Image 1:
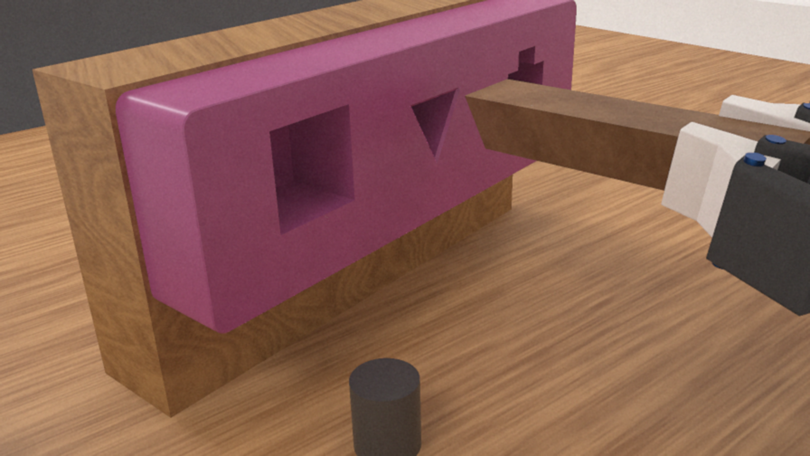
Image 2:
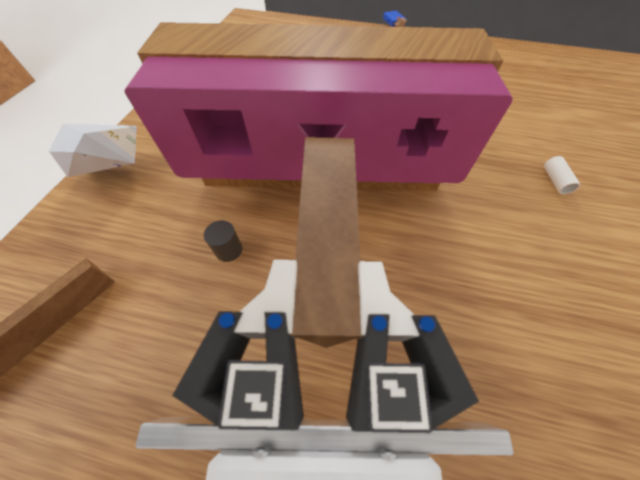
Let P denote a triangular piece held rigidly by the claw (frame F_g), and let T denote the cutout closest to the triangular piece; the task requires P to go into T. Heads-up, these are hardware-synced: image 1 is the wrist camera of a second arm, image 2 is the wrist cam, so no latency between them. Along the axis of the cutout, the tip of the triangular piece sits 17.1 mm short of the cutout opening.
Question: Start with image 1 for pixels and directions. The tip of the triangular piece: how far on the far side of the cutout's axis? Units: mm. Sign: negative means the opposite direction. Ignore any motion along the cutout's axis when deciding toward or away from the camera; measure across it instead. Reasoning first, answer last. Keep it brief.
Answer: Image 1: tip at (486, 108), cutout at (436, 118)
Image 2: tip at (329, 149), cutout at (321, 136)
Let g be the gap along the axis, d the offset away from image 1's camera, and s the offset downward in image 1
s ≈ -6.8 mm
In image 1 it looks 15.2 mm out along the axis: 0.81 g + 0.58 d + 0.01 s = 15.2
In image 2 it looks 4.4 mm across the axis (right is positive): 0.95 d - 0.32 s = 4.4
Solving: g = 17.2 mm, d = 2.3 mm
Answer: 2.3
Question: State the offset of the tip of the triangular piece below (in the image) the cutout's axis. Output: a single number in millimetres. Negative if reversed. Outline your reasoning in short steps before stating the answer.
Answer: Tip at (486, 108), cutout at (436, 118)
Gap along the axis ≈ 17.1 mm
Pushed straight in, it lands at (444, 100)
Its miss has a component of 20.1 px up in the image
Scale that way ≈ 2.95 px/mm
Offset = 20.1 / 2.95 = 6.8 mm
Answer: -6.8
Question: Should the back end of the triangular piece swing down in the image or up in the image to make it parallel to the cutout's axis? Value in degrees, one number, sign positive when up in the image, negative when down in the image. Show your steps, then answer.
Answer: Tip at (486, 108)
50 mm back along its center line: (628, 136)
If it were straight, that would be at (628, 136)
The difference has a component of 0.1 px down in the image
At about 3.48 px/mm, that's 0.1 / 3.48 = 0.0 mm
Its back end leans asin(0.0 / 50) = 0° that way
Answer: 0
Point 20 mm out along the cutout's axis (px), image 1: (485, 129)
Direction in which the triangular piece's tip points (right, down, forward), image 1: [-0.77, -0.26, 0.58]
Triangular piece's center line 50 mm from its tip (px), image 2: (328, 228)
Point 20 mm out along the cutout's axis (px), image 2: (320, 160)
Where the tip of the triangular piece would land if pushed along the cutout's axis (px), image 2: (329, 128)
